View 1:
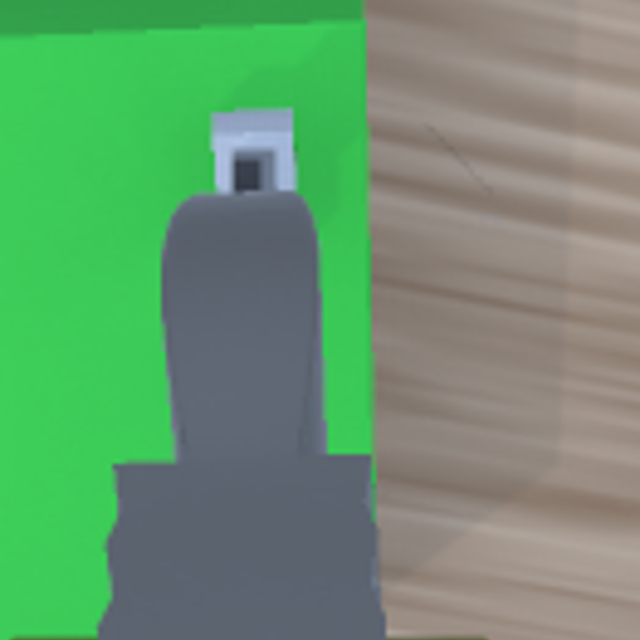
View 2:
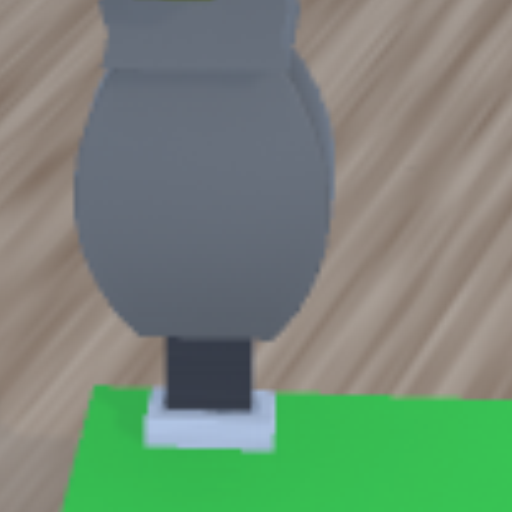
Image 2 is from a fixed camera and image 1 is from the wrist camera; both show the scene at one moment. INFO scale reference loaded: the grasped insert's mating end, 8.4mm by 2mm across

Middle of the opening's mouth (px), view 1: (256, 204)
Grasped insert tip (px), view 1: (249, 205)
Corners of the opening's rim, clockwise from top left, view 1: (232, 149), (275, 147), (280, 258), (239, 260)
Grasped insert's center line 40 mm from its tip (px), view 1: (249, 585)
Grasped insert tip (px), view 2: (209, 406)
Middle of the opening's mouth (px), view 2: (211, 404)
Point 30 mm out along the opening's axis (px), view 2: (206, 128)
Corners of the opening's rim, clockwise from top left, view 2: (164, 394), (261, 398), (258, 414), (160, 411)
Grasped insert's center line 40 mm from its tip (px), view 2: (202, 28)
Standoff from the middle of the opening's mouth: 0.2 mm
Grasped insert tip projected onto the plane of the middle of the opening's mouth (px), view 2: (209, 407)
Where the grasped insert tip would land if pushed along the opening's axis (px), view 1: (249, 204)
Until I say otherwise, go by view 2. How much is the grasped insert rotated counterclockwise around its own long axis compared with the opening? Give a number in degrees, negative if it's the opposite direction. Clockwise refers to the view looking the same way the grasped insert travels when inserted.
0
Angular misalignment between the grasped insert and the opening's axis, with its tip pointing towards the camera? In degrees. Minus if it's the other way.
0
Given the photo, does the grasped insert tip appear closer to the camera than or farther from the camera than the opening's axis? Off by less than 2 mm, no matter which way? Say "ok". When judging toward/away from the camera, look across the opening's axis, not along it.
ok
